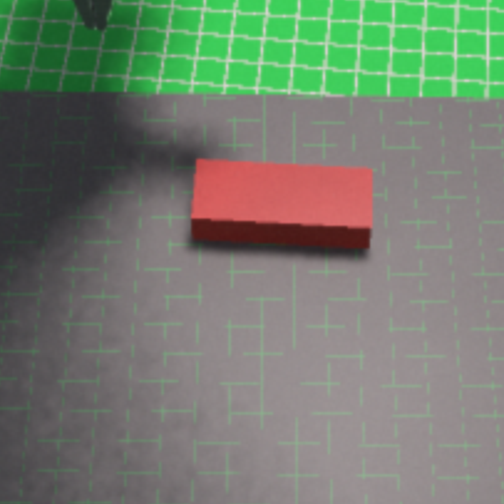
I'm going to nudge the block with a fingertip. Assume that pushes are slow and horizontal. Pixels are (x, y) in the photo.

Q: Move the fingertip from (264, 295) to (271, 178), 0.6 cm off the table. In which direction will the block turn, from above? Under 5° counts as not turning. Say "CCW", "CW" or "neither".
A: CW
